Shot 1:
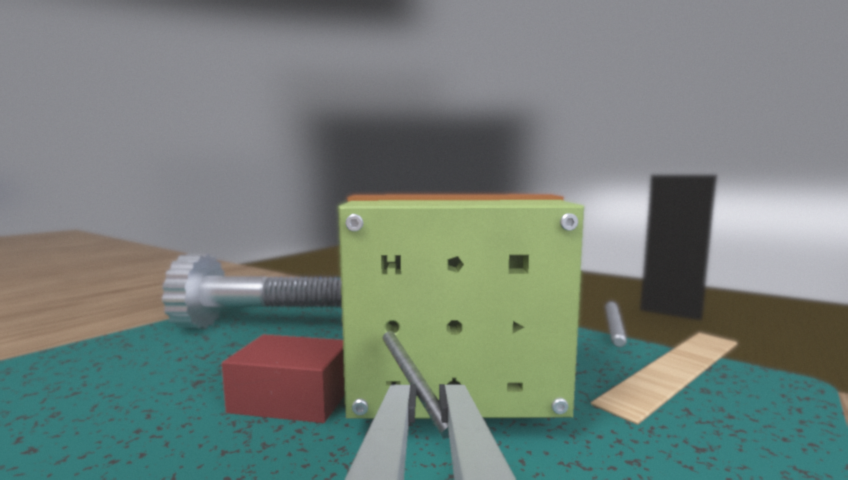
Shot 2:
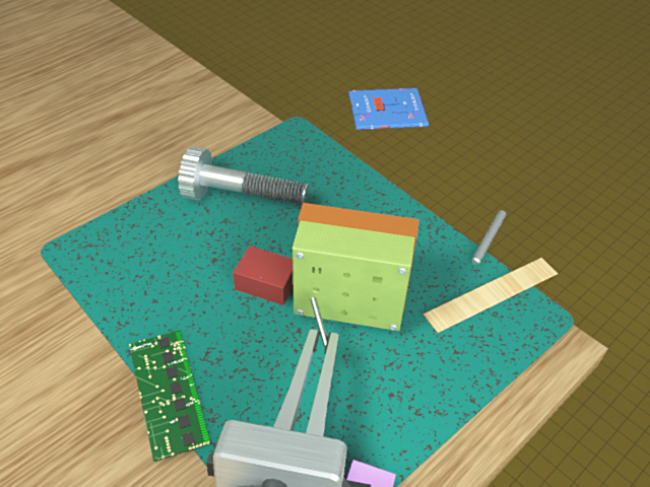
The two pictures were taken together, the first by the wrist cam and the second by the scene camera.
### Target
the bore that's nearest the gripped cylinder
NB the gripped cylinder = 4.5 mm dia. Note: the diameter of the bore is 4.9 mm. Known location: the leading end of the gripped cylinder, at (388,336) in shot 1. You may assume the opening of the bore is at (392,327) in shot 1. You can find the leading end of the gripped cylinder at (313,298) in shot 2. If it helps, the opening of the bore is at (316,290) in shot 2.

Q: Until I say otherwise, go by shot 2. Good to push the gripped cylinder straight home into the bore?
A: No. Tilt the gripped cylinder's rear end 28° to the left and 14° nearer to the camera, pivoting on its tip. Move the gripped cylinder 0.6 mm to the right. Then guide it straight in.
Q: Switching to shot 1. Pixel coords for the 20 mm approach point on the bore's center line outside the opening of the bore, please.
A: (387,350)
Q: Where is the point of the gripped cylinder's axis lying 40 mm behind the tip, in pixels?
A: (445,425)
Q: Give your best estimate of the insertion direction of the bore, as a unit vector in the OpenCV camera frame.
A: [0.00, -0.17, 0.99]
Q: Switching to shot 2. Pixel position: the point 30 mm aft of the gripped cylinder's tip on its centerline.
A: (324,336)
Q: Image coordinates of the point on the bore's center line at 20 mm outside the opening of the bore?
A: (310,311)
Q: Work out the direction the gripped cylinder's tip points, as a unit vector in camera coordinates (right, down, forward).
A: [-0.27, -0.87, 0.42]
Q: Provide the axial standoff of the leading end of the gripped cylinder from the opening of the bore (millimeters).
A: 8.0 mm
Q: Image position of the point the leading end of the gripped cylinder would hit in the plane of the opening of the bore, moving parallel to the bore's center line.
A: (315,290)
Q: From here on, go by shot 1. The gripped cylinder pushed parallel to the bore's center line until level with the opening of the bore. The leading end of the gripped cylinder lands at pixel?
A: (390,328)
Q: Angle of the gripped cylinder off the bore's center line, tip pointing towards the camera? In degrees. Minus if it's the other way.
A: 12
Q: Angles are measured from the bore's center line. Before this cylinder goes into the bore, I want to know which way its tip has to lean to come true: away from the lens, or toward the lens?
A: Away from the lens
